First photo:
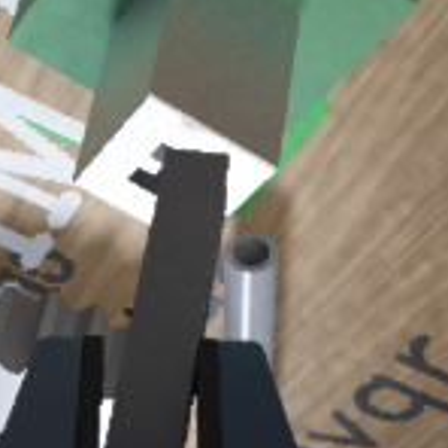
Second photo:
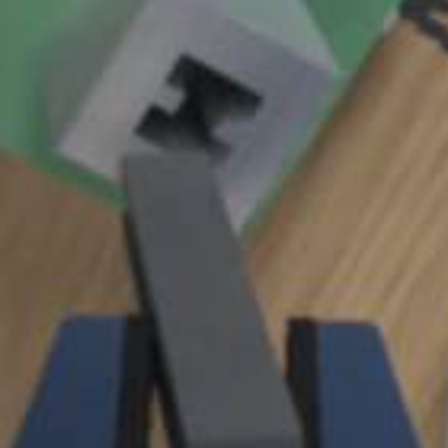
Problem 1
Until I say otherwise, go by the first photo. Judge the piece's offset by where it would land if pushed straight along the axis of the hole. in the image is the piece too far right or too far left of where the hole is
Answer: too far right
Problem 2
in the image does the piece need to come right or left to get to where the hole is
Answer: left
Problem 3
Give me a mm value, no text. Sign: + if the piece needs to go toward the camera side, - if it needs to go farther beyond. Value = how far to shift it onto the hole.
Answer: -6
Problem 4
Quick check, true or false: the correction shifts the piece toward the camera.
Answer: False
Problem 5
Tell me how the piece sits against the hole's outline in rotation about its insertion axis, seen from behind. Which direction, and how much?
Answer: Counterclockwise, 32 degrees
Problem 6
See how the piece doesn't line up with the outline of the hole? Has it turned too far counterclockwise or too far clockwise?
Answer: counterclockwise
